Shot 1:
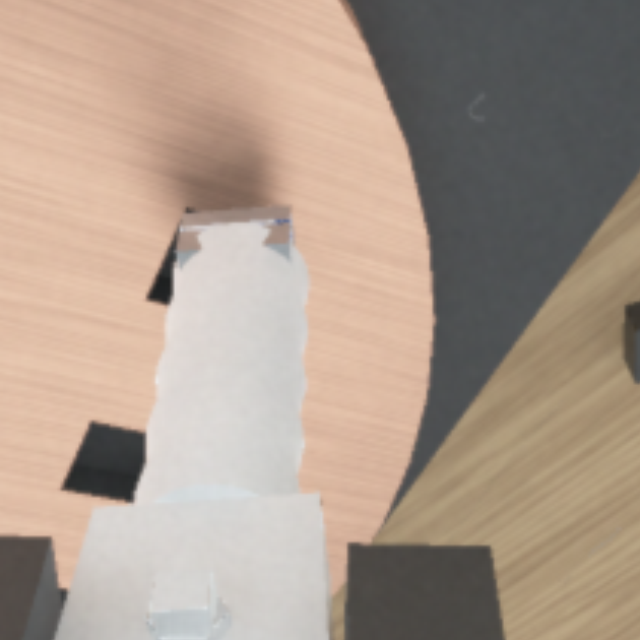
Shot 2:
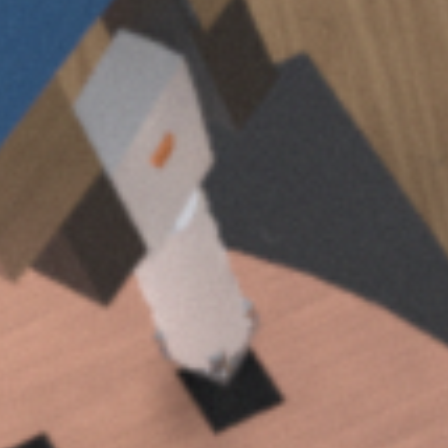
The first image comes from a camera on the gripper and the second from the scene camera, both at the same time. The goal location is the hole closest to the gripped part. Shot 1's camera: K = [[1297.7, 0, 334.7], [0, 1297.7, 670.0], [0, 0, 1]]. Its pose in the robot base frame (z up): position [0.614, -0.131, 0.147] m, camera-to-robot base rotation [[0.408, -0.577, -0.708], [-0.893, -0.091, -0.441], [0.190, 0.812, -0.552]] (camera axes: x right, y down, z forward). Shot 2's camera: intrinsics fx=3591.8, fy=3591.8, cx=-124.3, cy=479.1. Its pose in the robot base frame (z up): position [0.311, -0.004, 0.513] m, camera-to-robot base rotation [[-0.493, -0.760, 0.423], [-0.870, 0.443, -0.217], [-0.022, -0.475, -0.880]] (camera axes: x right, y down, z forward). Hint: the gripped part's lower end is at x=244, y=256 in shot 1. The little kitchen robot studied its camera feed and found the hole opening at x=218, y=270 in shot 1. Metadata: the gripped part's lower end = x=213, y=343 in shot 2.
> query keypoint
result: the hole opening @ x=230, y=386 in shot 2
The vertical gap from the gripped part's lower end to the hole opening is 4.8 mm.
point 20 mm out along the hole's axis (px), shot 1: x=245, y=393
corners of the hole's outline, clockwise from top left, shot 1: x=186, y=206, x=294, y=239, x=247, y=327, x=144, y=300
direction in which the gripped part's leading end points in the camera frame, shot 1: [0.00, -0.73, 0.69]
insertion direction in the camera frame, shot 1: [-0.19, -0.81, 0.55]
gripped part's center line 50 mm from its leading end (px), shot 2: x=150, y=190
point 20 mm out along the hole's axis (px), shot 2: x=239, y=320
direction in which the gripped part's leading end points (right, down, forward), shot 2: [0.26, 0.40, 0.88]
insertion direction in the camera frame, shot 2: [0.02, 0.48, 0.88]
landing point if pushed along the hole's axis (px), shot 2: x=211, y=358
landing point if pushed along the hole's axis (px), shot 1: x=237, y=228
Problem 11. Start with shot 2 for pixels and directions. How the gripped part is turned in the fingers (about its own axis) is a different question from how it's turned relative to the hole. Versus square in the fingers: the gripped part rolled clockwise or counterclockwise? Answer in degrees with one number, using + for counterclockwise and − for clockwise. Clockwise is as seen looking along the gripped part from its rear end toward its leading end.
6
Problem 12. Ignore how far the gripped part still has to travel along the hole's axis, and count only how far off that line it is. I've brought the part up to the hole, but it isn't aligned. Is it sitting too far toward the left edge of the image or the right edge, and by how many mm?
The left edge, 3.5 mm
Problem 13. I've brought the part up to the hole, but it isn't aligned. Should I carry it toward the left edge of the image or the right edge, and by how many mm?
The right edge, 3.5 mm
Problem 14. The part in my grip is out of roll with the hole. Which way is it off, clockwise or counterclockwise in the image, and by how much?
Counterclockwise, by 31°.
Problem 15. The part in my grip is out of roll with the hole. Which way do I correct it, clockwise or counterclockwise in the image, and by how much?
Clockwise, by 31°.
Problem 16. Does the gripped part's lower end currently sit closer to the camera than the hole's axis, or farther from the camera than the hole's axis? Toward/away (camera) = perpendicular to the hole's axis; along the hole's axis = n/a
farther
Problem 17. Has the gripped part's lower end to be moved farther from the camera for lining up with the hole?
no
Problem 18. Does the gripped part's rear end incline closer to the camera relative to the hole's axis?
yes
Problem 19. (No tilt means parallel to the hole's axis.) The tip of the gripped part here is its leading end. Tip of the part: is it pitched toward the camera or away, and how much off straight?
Away, 6°
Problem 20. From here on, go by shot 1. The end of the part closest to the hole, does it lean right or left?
It leans right.
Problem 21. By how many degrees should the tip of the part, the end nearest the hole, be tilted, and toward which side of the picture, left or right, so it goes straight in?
10° to the left
